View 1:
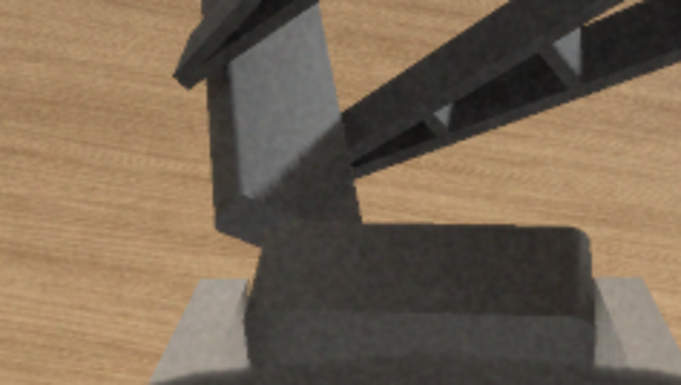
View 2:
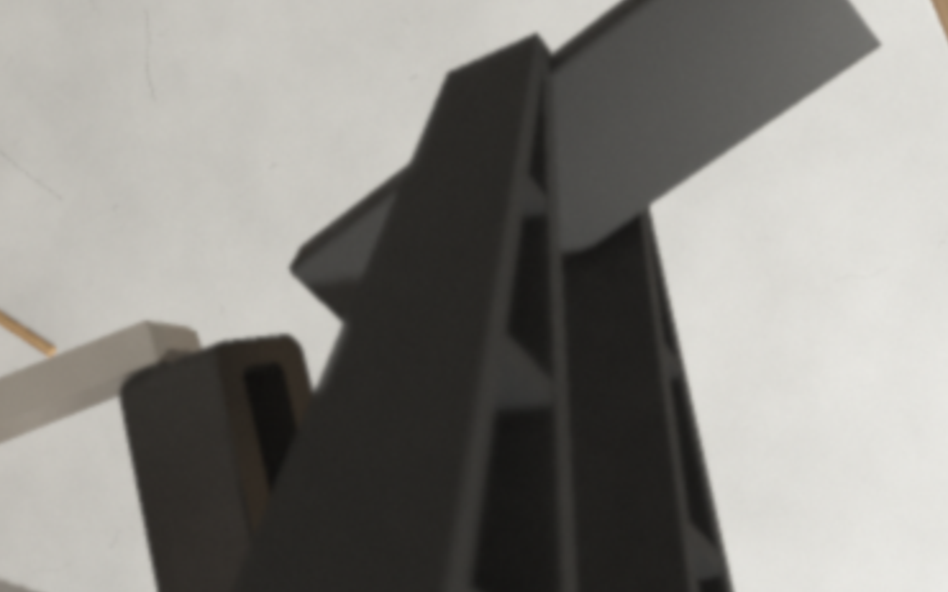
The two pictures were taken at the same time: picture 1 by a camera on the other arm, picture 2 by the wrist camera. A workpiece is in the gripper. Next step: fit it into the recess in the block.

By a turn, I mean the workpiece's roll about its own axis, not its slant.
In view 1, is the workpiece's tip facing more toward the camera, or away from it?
toward
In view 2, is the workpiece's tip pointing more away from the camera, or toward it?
away
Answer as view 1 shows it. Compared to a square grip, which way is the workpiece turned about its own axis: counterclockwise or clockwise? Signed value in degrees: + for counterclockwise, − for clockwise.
18
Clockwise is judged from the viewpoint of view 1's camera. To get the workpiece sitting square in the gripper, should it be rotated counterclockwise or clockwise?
clockwise
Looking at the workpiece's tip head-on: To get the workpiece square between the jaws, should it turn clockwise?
yes
